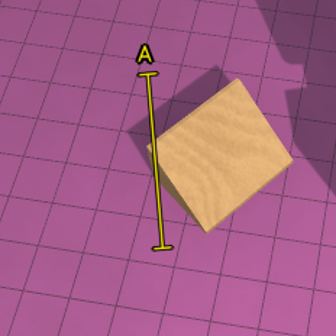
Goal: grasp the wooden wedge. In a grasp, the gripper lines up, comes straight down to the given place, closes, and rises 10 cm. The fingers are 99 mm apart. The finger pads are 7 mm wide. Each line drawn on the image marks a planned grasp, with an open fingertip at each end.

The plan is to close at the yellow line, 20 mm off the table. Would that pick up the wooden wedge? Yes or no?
No
